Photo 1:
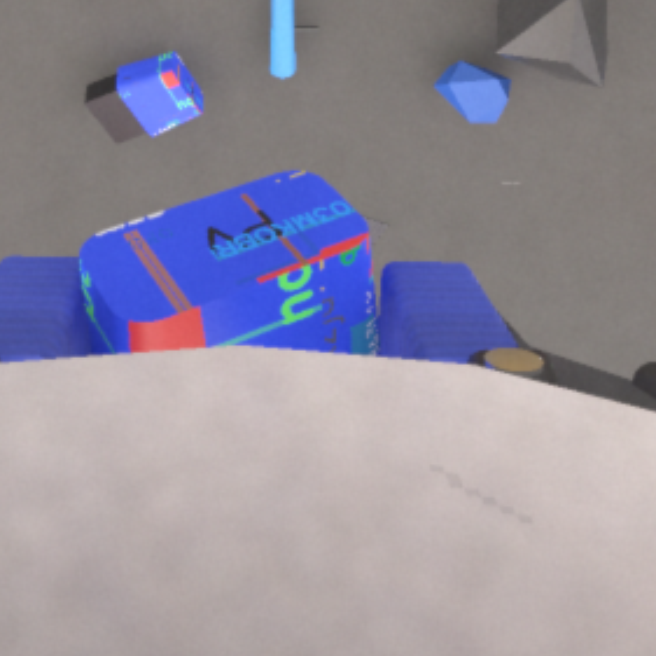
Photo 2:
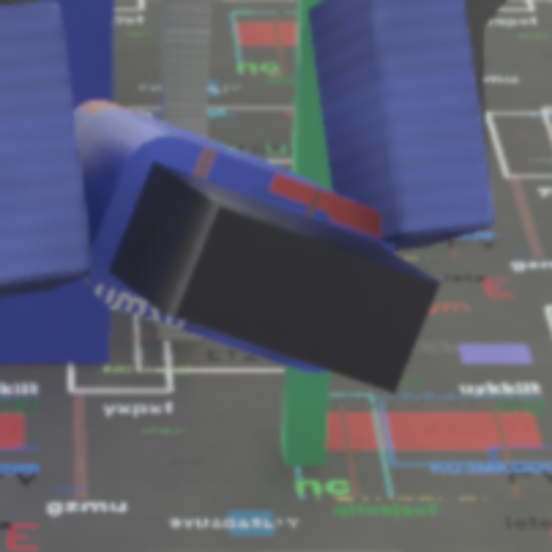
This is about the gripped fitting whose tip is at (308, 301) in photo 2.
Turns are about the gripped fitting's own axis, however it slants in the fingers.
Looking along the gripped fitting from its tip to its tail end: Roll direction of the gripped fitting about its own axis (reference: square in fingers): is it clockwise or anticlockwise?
Clockwise
